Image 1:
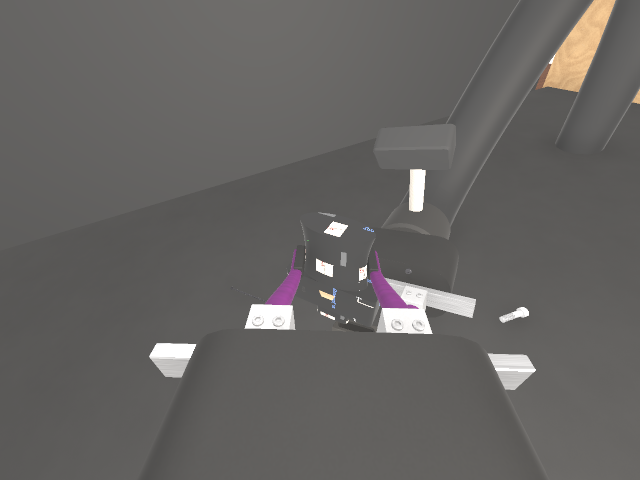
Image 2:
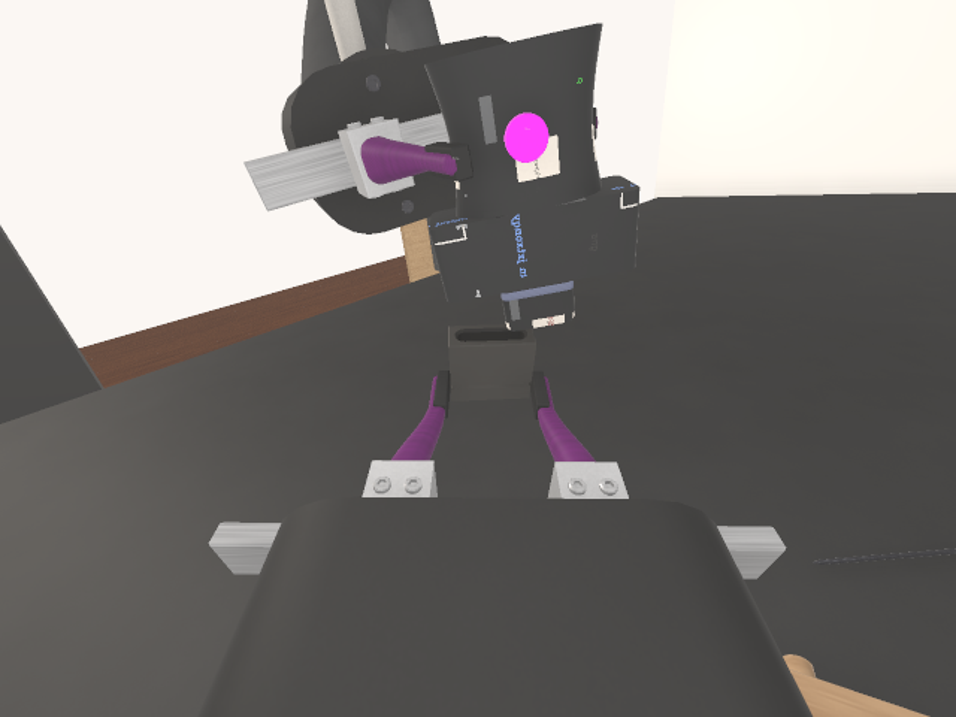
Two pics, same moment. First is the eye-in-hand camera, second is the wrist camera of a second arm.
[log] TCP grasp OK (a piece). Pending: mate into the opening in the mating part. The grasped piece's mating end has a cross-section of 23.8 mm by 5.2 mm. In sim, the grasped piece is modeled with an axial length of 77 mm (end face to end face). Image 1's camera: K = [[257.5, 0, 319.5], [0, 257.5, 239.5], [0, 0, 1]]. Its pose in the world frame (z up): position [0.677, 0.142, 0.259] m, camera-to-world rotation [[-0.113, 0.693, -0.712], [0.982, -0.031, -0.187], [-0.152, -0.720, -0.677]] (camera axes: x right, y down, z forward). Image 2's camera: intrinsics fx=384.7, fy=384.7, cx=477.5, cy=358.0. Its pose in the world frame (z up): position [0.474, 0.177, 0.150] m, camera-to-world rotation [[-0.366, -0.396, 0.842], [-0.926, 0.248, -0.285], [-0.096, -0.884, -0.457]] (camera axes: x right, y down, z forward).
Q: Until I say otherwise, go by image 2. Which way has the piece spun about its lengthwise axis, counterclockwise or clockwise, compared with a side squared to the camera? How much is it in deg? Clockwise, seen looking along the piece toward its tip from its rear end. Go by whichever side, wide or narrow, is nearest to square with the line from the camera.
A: Counterclockwise, 7 degrees

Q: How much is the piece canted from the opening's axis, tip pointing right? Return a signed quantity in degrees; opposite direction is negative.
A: 12

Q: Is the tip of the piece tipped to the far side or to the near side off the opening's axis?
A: Near side

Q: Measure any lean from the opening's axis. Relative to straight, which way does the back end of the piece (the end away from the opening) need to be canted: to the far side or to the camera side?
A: Camera side

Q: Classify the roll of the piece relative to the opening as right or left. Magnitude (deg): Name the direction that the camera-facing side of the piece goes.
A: Left, 1 degree

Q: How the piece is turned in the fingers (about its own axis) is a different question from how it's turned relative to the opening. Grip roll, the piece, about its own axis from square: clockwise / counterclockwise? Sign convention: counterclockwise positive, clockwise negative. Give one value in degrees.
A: -25

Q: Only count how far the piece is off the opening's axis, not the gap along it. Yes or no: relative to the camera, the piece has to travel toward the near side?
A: Yes

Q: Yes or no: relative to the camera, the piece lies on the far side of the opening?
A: Yes
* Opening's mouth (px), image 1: [355, 327]
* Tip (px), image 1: [332, 315]
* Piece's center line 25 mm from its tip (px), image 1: [333, 292]
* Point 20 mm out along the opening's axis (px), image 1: [354, 304]
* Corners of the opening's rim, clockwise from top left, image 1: [341, 320], [374, 329], [371, 335], [338, 325]
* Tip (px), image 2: [540, 323]
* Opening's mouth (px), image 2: [491, 334]
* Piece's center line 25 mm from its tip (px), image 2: [533, 255]
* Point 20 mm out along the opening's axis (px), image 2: [493, 285]
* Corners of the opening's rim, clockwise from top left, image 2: [457, 330], [523, 328], [525, 337], [458, 340]
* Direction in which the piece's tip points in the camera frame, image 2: [0.18, 0.80, 0.58]
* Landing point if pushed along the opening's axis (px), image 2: [539, 332]
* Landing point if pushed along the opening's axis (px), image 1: [333, 320]

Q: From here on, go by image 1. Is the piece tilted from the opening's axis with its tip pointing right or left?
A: Left

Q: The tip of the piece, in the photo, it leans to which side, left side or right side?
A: left
